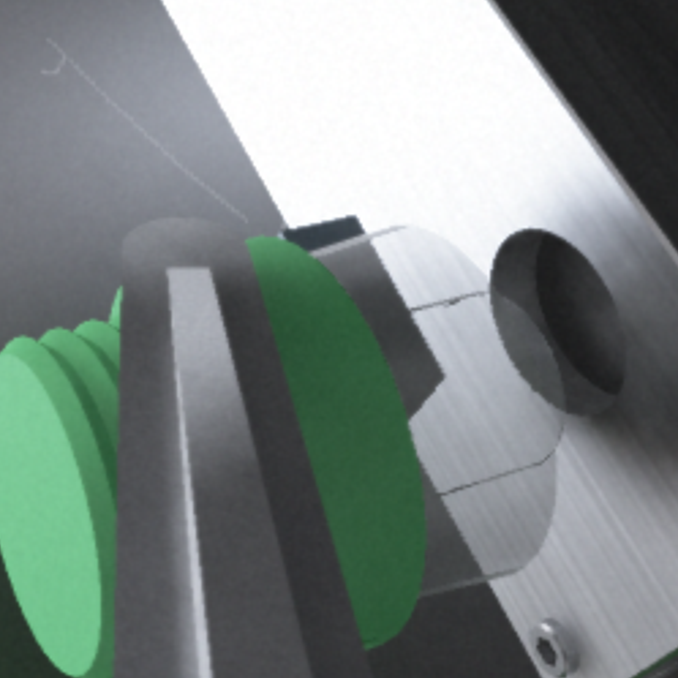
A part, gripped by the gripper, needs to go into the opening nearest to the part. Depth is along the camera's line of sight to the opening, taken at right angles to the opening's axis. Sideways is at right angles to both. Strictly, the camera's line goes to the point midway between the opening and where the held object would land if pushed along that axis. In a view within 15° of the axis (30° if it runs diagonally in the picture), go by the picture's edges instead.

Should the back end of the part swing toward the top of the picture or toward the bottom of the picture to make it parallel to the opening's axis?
down
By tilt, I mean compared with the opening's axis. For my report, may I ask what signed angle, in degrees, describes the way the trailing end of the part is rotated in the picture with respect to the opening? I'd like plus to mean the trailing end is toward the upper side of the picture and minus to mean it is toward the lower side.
+3°
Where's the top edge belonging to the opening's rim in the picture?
(515, 231)
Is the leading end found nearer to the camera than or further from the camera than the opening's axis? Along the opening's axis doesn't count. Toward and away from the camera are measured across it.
further
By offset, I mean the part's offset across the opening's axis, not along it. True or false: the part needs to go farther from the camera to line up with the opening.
False
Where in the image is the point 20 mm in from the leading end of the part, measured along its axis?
(314, 431)
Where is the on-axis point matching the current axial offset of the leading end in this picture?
(521, 332)
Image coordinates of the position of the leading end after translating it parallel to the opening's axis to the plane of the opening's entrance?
(540, 365)
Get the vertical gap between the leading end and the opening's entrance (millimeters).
3.7
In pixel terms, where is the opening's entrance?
(554, 321)
